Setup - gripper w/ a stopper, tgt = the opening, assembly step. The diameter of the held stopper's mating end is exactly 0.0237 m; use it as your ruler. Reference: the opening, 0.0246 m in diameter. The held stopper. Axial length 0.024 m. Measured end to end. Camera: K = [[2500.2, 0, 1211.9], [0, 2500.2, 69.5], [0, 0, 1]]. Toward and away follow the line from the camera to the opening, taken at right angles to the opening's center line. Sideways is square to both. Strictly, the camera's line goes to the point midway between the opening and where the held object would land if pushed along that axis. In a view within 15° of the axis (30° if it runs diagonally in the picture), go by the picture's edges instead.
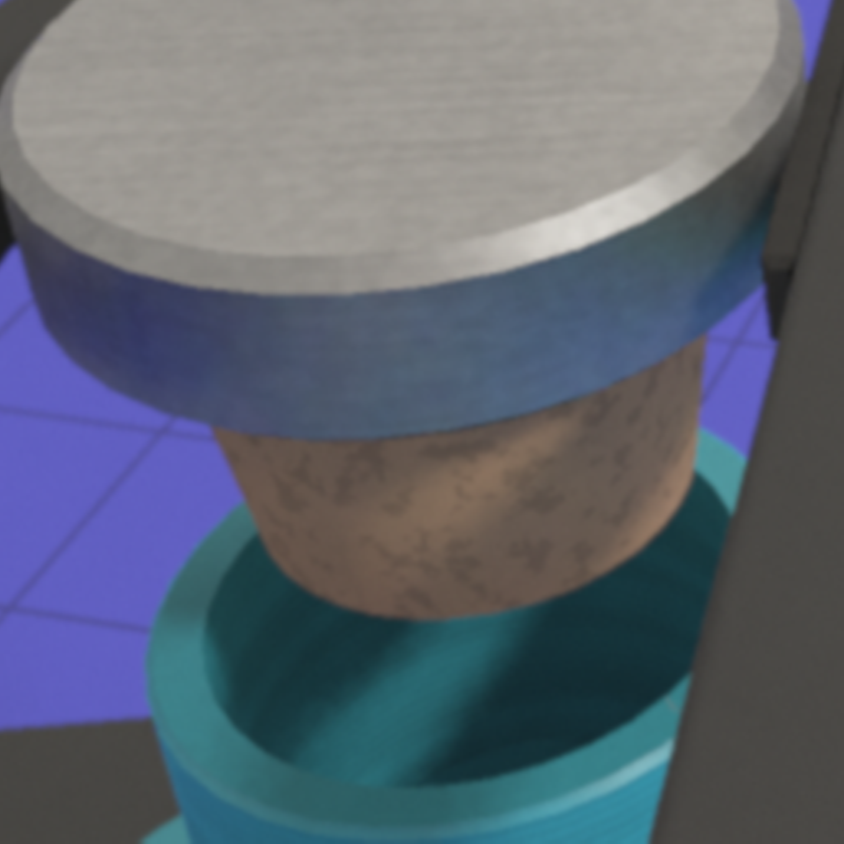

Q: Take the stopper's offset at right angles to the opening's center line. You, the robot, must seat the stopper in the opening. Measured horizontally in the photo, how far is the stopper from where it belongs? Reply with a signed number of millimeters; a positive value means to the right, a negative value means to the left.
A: +1.2 mm
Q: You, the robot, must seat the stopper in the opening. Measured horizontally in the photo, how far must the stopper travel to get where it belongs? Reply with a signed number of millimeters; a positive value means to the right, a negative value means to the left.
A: -1.2 mm
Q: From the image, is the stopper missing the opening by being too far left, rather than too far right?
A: No
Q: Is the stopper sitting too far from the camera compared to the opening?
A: Yes
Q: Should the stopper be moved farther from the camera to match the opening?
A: No
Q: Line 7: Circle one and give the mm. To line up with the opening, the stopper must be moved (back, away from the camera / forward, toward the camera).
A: Forward, toward the camera, 3.5 mm
